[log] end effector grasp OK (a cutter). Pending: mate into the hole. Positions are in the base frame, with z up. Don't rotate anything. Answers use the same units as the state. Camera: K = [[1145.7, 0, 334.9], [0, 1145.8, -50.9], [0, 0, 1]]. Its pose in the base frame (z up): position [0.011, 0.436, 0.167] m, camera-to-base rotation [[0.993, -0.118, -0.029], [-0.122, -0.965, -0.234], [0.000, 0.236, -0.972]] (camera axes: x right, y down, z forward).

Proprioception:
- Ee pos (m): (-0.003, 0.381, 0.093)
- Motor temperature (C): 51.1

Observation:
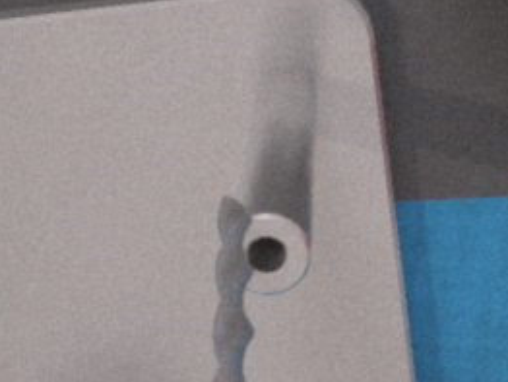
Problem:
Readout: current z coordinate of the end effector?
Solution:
0.093 m
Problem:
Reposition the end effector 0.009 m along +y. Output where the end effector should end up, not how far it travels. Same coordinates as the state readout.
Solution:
(-0.003, 0.390, 0.093)
